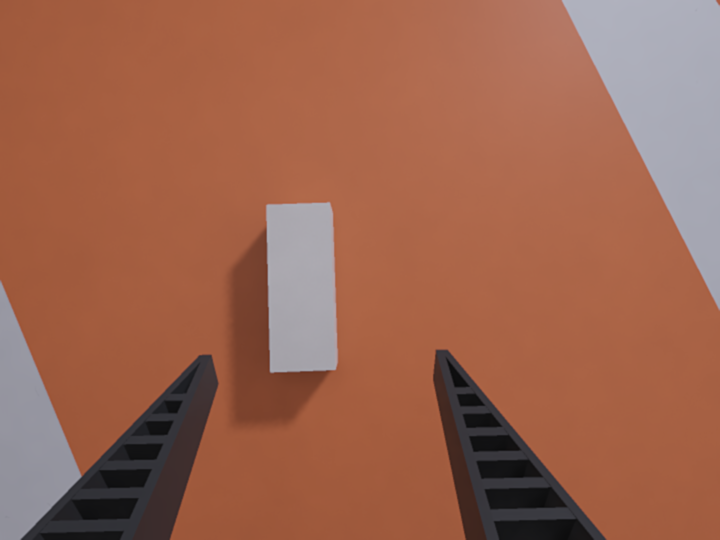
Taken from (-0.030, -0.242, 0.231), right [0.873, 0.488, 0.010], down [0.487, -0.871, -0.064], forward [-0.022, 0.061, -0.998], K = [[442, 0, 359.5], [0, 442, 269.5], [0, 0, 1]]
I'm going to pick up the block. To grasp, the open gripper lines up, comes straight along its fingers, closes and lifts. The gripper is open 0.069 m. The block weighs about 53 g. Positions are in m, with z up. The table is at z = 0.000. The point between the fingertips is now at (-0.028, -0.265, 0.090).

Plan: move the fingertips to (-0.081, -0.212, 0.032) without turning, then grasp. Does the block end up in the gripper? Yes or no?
No

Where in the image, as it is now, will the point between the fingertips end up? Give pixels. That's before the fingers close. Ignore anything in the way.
(290, 187)

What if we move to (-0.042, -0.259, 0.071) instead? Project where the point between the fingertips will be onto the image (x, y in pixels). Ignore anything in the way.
(302, 323)

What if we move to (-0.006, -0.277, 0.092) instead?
(367, 436)
